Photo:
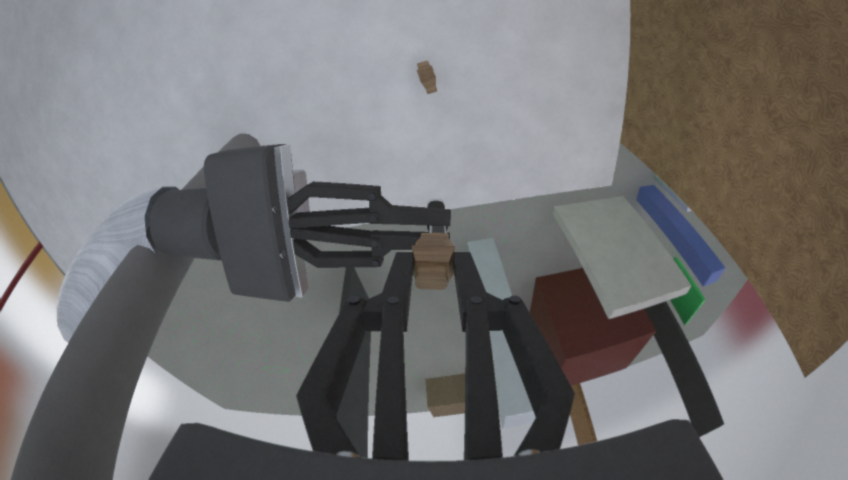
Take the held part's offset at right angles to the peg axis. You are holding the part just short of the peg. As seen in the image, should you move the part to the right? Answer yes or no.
Yes
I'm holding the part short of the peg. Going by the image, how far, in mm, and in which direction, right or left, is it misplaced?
2.3 mm, left
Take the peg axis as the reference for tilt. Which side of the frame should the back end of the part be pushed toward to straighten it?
Right
